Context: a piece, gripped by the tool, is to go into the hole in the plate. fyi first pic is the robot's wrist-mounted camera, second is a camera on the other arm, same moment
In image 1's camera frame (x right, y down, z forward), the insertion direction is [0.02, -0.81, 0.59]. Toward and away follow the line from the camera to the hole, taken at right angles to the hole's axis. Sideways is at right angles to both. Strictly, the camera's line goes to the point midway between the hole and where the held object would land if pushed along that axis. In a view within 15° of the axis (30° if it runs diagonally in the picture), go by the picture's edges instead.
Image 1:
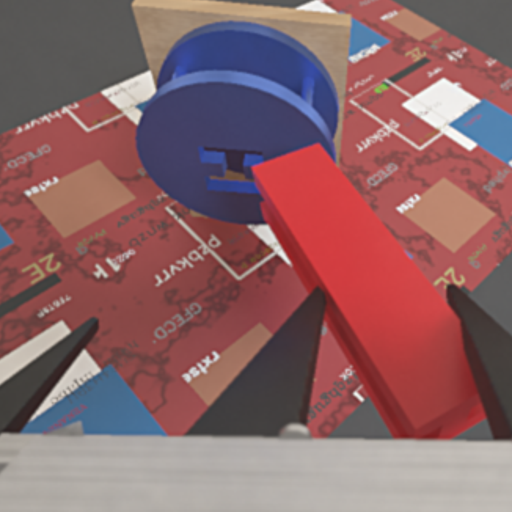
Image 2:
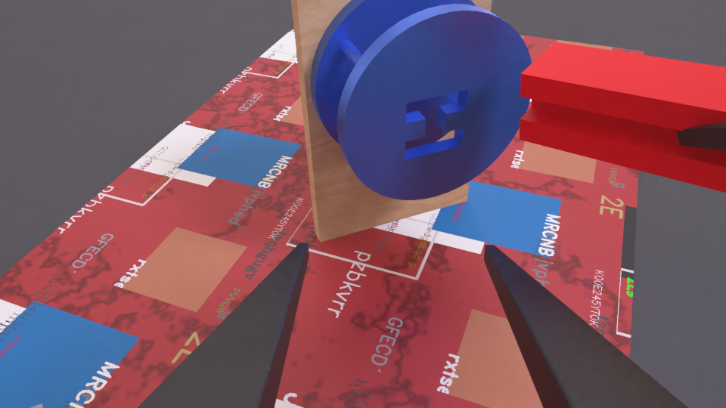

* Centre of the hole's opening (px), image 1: (233, 171)
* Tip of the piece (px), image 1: (290, 182)
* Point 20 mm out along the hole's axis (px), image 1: (225, 206)
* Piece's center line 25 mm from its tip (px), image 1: (319, 224)
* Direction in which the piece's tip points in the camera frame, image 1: [-0.48, -0.67, 0.57]
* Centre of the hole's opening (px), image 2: (435, 125)
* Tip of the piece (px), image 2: (537, 91)
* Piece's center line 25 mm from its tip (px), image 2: (607, 105)
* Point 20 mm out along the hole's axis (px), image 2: (459, 151)
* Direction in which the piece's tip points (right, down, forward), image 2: [-0.77, -0.30, 0.57]
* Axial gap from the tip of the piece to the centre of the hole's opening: 23.7 mm
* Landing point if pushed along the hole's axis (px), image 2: (501, 63)
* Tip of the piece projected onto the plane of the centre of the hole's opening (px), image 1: (296, 139)

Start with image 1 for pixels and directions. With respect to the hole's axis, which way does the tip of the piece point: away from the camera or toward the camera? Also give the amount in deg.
Away, 13°

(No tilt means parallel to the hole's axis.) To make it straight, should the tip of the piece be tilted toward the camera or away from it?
The tip should be tilted 13° toward the camera.

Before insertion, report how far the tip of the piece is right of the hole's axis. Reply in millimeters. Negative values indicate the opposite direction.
+23.0

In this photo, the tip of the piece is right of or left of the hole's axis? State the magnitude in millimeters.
Right, 23.0 mm

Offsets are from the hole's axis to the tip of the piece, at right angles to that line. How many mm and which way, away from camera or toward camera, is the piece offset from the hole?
26.2 mm toward the camera.

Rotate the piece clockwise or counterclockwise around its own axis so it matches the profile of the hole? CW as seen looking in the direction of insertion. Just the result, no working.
Clockwise

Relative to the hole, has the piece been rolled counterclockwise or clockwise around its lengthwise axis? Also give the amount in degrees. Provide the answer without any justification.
Counterclockwise, 5°

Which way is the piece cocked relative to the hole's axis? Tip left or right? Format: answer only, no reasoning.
Left

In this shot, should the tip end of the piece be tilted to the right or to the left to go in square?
It should be tilted to the right.

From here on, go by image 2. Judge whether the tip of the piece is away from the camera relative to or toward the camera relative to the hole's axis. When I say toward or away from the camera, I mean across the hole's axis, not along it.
Away

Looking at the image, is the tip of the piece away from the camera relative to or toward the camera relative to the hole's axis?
Away
